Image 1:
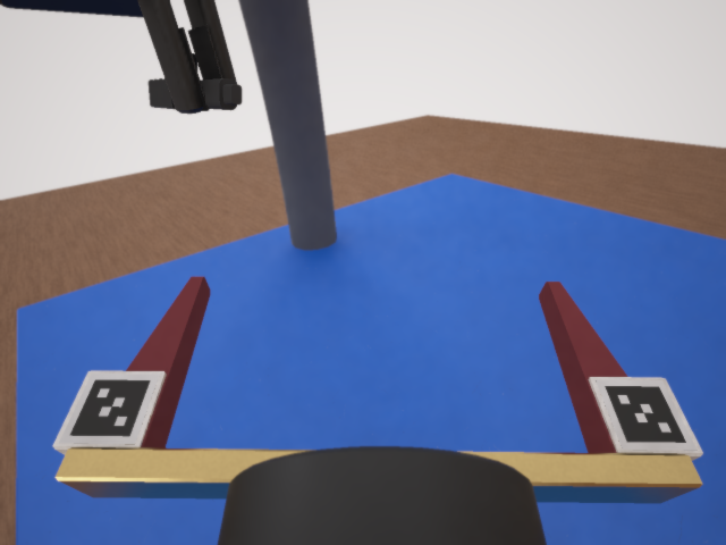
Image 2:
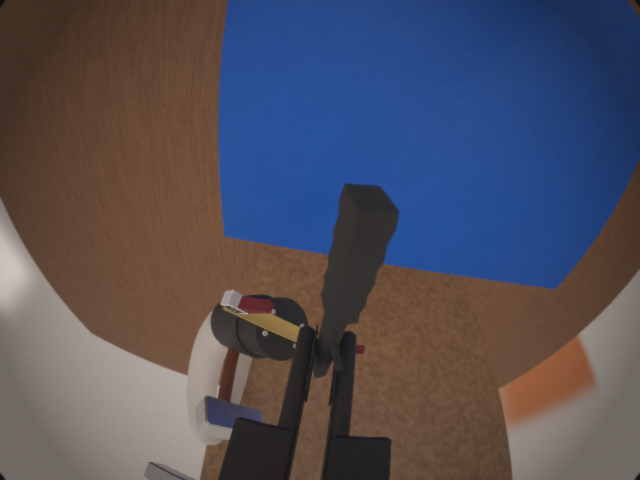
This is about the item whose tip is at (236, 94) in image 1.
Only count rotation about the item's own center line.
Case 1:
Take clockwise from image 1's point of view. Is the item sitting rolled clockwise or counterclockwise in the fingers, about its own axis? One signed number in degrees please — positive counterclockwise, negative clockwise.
-17
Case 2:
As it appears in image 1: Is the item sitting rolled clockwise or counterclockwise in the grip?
Clockwise
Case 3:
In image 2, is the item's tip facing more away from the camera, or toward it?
Away
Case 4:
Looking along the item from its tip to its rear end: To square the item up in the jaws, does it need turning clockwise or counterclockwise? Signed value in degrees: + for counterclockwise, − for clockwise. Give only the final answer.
17
